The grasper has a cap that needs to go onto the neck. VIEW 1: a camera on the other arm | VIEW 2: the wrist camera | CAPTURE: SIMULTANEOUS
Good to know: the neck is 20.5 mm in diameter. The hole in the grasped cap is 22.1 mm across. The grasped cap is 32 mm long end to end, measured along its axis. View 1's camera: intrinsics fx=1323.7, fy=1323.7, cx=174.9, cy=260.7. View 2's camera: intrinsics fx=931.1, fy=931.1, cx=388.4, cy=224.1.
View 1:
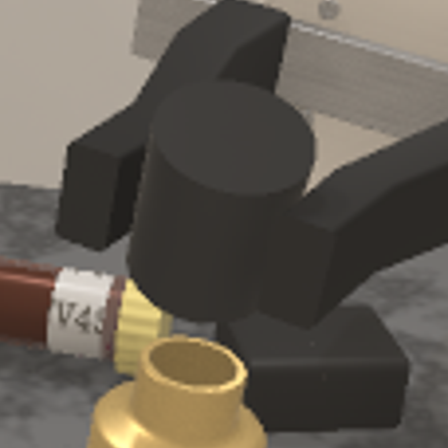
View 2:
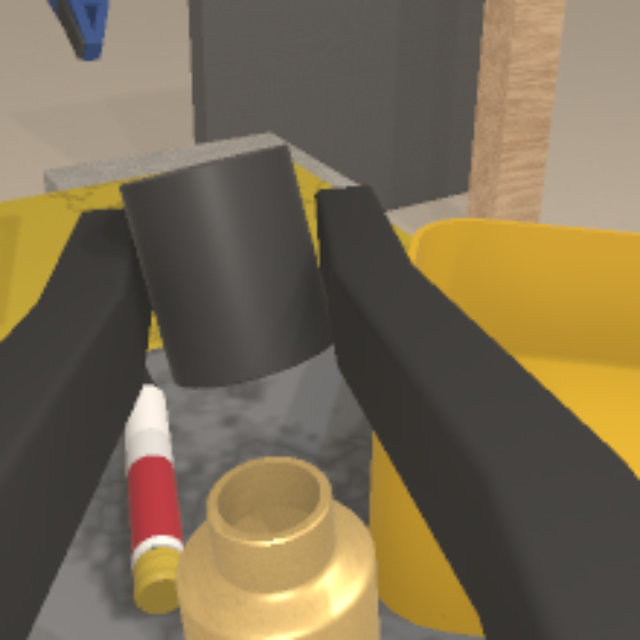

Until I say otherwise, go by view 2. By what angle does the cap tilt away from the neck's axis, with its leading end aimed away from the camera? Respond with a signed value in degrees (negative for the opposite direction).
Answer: -20
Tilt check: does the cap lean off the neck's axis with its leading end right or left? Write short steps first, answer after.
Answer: Leading end at [256, 357]
30 mm back along its center line: [207, 173]
If it were straight, that would be at [236, 184]
The difference has a component of 29.2 px left
At about 6.8 px/mm, that's 29.2 / 6.8 = 4.3 mm
Its back end leans asin(4.3 / 30) = 8° that way, so its leading end points right
Final answer: Right
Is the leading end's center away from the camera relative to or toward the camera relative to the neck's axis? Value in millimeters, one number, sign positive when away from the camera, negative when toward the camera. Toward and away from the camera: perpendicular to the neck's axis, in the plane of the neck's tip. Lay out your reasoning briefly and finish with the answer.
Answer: View 2: leading end at [256, 357], neck at [269, 496]
View 1: leading end at [200, 266], neck at [193, 363]
Let g be the gap along the axis, d the offset away from view 2's camera, and s the offset to the right in view 2
s ≈ 0.4 mm
In view 2 it looks 21.3 mm out along the axis: 0.75 g + 0.66 d = 21.3
In view 1 it looks 16.8 mm out along the axis: 0.87 g - 0.47 d + 0.14 s = 16.8
Solving: g = 22.7 mm, d = 6.4 mm
Final answer: 6.4
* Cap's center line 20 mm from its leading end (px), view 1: [221, 186]
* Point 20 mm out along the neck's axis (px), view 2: [257, 396]
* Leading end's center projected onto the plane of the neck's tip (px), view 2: [268, 470]
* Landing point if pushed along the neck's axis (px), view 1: [178, 376]
